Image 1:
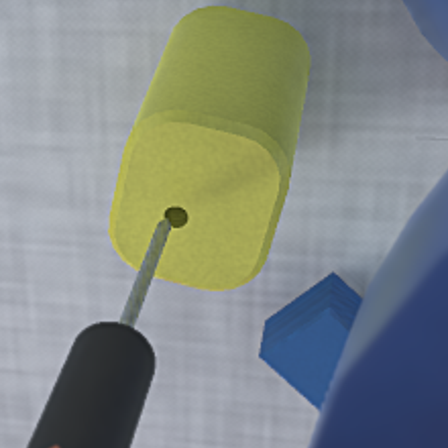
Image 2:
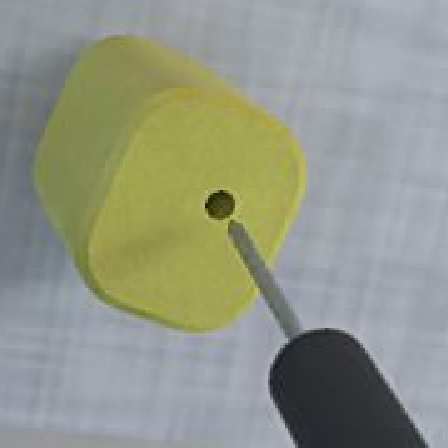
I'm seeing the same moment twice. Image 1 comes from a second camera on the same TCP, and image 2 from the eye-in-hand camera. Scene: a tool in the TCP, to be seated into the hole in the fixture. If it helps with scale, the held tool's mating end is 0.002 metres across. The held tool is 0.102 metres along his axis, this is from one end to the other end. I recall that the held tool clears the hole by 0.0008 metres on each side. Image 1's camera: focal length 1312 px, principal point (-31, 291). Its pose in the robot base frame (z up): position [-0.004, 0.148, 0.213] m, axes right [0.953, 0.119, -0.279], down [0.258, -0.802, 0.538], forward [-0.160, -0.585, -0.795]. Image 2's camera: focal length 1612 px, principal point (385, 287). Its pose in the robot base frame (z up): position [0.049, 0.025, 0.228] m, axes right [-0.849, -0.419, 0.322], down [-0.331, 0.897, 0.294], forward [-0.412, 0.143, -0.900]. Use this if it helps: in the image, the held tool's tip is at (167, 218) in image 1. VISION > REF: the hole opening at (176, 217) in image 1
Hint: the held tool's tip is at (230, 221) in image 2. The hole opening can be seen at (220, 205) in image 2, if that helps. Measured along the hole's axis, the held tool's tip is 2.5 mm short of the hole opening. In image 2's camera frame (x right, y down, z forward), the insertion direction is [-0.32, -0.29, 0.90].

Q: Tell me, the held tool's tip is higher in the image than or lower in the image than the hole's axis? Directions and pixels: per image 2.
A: lower
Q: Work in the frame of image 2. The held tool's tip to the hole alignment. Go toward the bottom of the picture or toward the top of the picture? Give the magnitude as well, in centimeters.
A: up, 0.13 cm
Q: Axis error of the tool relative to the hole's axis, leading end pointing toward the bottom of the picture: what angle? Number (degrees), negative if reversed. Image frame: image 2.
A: -6
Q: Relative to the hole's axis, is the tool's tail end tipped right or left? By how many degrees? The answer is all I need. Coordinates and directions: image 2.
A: left, 2°
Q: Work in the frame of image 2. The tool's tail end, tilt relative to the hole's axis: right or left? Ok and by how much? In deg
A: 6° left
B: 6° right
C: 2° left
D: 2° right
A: C
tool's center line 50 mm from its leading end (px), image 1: (96, 402)
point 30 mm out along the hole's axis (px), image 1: (138, 336)
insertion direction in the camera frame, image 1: [0.28, -0.54, 0.80]
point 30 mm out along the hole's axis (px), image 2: (289, 280)
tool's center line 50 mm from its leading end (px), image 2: (347, 423)
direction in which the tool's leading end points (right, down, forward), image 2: [-0.29, -0.39, 0.87]
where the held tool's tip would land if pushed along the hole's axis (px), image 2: (225, 215)
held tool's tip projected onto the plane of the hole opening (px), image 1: (169, 210)
